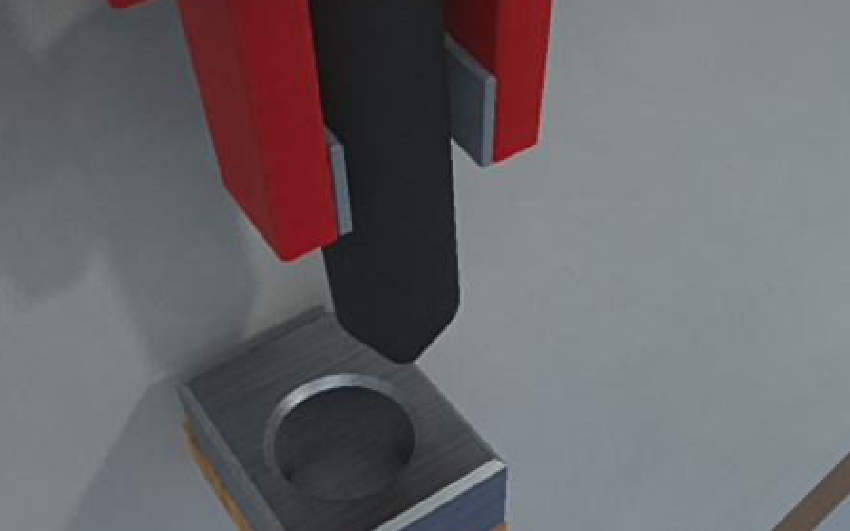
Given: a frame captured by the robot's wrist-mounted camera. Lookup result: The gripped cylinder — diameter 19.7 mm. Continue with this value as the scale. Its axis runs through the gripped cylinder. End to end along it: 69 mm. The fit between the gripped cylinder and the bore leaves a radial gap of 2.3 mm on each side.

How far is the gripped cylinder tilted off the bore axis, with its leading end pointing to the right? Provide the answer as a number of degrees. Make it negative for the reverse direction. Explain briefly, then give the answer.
Leading end at [403, 349]
50 mm back along its center line: [368, 87]
If it were straight, that would be at [383, 82]
The difference has a component of 15.6 px to the left
At about 7.99 px/mm, that's 15.6 / 7.99 = 2.0 mm
Its rear end leans asin(2.0 / 50) = 2° that way, so its leading end points to the right
=> 2
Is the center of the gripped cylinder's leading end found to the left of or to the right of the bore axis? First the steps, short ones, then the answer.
Leading end at [403, 349], bore at [343, 434]
Gap along the axis ≈ 13.6 mm
Pushed straight in, it lands at [407, 401]
Its miss has a component of 67.7 px to the right
Scale that way ≈ 5.79 px/mm
Offset = 67.7 / 5.79 = 11.7 mm
=> right
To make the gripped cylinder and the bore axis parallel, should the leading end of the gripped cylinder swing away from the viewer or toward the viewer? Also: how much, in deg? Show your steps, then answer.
Leading end at [403, 349]
50 mm back along its center line: [368, 87]
If it were straight, that would be at [383, 82]
The difference has a component of 3.3 px toward the viewer
At about 4.49 px/mm, that's 3.3 / 4.49 = 0.7 mm
Its rear end leans asin(0.7 / 50) = 1° that way, so its leading end points away from the viewer
=> toward, 1°
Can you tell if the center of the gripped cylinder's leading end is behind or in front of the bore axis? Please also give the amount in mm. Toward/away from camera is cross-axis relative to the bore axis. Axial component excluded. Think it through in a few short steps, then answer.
Leading end at [403, 349], bore at [343, 434]
Gap along the axis ≈ 13.6 mm
Pushed straight in, it lands at [407, 401]
Its miss has a component of 25.2 px away from the viewer
Scale that way ≈ 4.54 px/mm
Offset = 25.2 / 4.54 = 5.6 mm
=> behind, 5.6 mm
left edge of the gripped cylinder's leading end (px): [384, 352]
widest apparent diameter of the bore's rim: 143 px
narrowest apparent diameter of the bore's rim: 112 px
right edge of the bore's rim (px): [413, 426]
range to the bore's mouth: 16.5 cm
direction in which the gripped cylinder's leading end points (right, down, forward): [0.06, 0.64, 0.77]
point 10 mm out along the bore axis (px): [337, 397]
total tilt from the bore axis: 2°
